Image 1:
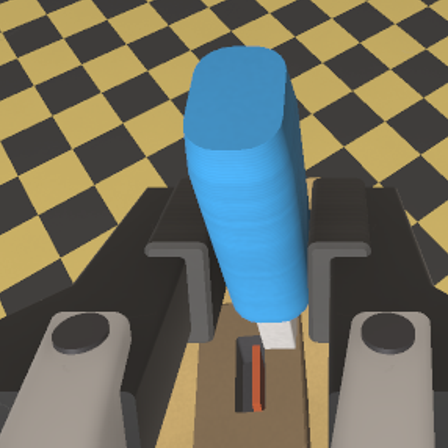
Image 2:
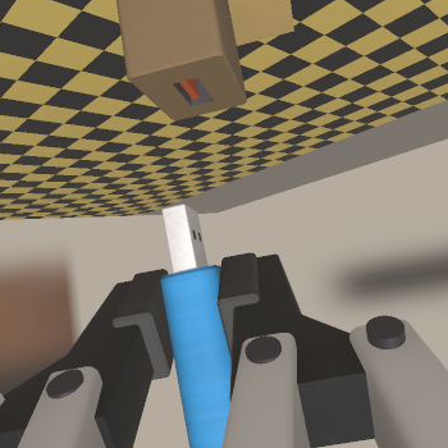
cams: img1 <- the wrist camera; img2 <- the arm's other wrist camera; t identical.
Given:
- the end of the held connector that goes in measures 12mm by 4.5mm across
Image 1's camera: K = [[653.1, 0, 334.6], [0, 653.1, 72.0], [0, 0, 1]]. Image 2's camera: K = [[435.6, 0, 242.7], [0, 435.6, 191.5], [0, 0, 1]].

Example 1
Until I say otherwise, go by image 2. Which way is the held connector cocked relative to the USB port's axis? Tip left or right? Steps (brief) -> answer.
Tip at [180, 210]
30 mm back along its center line: [210, 368]
If it were straight, that would be at [205, 368]
The difference has a component of 5.5 px right
At about 5.5 px/mm, that's 5.5 / 5.5 = 1.0 mm
Its rear end leans asin(1.0 / 30) = 2° that way, so its tip points left
=> Left
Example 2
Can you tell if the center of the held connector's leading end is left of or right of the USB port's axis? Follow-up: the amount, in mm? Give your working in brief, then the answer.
Tip at [180, 210], USB port at [194, 92]
Gap along the axis ≈ 22.9 mm
Pushed straight in, it lands at [163, 101]
Its miss has a component of 31.8 px left
Scale that way ≈ 4.93 px/mm
Offset = 31.8 / 4.93 = 6.5 mm
=> Left, 6.5 mm
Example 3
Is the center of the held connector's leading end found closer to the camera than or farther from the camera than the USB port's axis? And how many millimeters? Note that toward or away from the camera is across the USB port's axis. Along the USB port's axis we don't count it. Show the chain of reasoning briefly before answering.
Image 2: tip at [180, 210], USB port at [194, 92]
Image 1: tip at [282, 307], USB port at [250, 372]
Let g be the gap along the axis, d the offset away from image 2's camera, and s the offset to the right in image 2
s ≈ -6.5 mm
In image 2 it looks 21.7 mm out along the axis: 0.91 g + 0.4 d + 0.02 s = 21.7
In image 1 it looks 6.8 mm out along the axis: 0.35 g + 0.82 d + 0.46 s = 6.8
Solving: g = 23.1 mm, d = 2.1 mm
=> Farther, 2.1 mm
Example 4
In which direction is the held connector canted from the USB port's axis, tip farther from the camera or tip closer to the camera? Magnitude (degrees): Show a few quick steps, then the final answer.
Tip at [180, 210]
30 mm back along its center line: [210, 368]
If it were straight, that would be at [205, 368]
The difference has a component of 0.5 px closer to the camera
At about 1.1 px/mm, that's 0.5 / 1.1 = 0.5 mm
Its rear end leans asin(0.5 / 30) = 1° that way, so its tip points farther from the camera
=> Farther, 1°
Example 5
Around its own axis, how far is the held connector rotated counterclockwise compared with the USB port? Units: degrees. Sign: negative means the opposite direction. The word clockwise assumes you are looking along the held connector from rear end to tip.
-5
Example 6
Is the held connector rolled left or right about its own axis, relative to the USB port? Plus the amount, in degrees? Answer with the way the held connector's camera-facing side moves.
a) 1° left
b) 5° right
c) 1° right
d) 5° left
b
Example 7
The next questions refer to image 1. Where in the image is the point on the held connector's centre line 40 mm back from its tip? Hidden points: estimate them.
[246, 138]
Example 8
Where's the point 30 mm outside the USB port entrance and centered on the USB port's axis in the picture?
[230, 292]
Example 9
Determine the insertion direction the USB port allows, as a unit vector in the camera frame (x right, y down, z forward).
[0.00, 0.70, 0.72]
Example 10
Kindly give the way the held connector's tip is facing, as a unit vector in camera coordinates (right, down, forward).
[0.03, 0.69, 0.72]
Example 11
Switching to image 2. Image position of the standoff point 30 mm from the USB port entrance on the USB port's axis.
[219, 239]
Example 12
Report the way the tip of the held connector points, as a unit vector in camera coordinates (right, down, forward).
[-0.21, -0.96, 0.19]
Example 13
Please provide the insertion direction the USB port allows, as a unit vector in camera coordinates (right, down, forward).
[-0.18, -0.97, 0.18]
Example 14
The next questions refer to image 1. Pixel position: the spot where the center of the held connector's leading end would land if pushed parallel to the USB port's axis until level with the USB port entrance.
[290, 366]
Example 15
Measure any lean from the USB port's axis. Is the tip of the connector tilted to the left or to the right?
The tip is tilted to the right.
